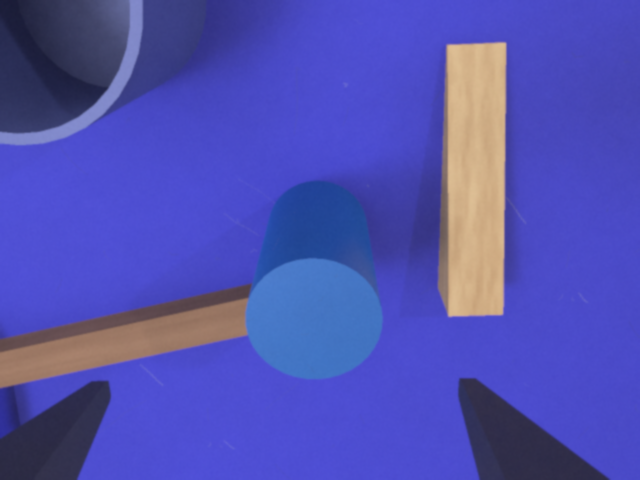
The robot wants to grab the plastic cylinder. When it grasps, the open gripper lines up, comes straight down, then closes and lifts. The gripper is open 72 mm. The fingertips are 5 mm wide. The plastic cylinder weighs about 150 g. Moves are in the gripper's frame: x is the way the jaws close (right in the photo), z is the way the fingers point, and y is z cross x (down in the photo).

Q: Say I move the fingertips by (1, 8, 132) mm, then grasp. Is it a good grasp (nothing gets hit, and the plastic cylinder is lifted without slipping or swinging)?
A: No

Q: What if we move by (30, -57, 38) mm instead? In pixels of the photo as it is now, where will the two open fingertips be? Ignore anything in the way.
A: (260, 81) and (575, 76)

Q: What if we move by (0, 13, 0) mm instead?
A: (119, 440) and (454, 438)

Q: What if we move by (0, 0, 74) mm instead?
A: (185, 249) and (412, 247)

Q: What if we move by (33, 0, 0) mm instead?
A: (268, 387) and (620, 384)

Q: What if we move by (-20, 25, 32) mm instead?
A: (87, 393) and (353, 391)

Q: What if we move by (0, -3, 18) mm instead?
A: (132, 331) and (444, 328)
